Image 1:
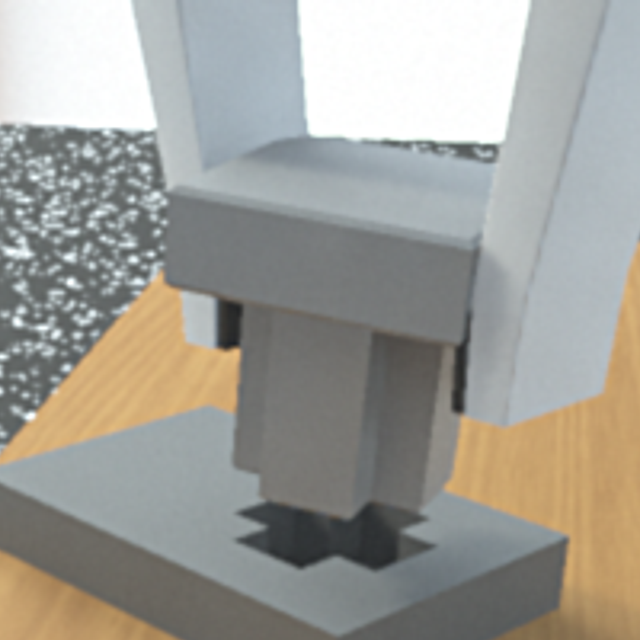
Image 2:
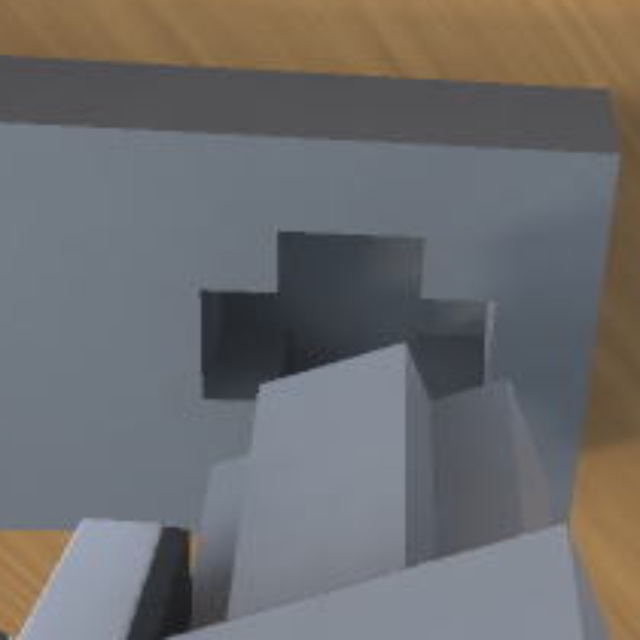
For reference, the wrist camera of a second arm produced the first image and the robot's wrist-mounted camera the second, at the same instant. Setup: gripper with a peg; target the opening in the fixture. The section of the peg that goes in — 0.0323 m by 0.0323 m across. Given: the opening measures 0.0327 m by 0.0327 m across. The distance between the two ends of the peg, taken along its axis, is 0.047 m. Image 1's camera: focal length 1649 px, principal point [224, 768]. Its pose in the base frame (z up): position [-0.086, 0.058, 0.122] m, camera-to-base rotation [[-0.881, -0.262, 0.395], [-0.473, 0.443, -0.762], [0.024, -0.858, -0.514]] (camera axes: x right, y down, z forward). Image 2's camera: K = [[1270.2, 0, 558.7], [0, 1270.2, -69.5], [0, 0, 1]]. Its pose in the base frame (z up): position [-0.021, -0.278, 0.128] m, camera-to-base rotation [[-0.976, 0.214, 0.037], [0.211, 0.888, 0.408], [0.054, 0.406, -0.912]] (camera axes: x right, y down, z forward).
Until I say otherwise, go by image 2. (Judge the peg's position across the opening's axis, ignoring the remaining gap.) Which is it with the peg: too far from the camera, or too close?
Too far from the camera, 4.5 mm.
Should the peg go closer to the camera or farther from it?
Closer
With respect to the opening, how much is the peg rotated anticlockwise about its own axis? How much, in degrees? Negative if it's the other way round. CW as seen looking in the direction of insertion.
21
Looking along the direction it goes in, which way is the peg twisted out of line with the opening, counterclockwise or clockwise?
It's twisted 21° counterclockwise out of line.
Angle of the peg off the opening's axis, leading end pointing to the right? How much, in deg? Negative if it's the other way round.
-3
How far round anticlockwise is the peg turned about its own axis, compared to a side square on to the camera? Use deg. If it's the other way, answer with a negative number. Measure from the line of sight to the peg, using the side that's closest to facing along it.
19
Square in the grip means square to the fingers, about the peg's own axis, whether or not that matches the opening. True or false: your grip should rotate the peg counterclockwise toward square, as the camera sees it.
False
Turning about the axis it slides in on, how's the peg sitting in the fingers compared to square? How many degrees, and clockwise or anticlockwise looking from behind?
21 degrees anticlockwise
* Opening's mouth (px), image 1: [333, 529]
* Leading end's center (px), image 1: [341, 476]
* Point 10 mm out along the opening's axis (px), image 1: [337, 473]
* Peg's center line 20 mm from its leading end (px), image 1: [355, 356]
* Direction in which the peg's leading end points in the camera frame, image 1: [-0.06, 0.83, 0.55]
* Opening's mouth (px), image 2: [347, 351]
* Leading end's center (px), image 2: [383, 467]
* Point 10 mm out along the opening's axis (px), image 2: [338, 417]
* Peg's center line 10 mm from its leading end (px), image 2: [382, 546]
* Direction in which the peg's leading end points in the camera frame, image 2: [-0.11, -0.41, 0.91]
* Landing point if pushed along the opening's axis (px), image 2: [391, 384]
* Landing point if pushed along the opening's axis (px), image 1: [337, 545]
